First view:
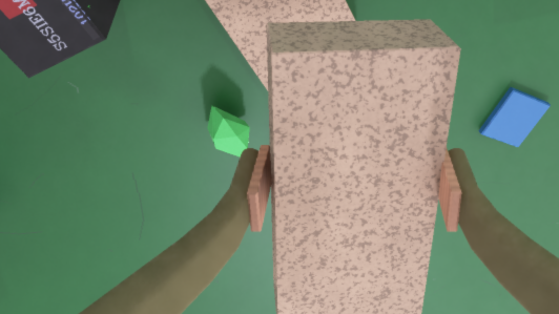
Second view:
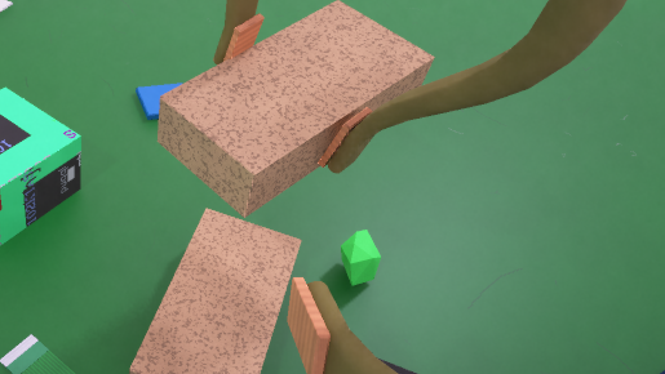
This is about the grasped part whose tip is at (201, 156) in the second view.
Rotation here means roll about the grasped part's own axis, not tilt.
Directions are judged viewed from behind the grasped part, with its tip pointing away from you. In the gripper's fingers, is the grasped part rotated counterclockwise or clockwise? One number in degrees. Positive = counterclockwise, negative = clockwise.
-10.9
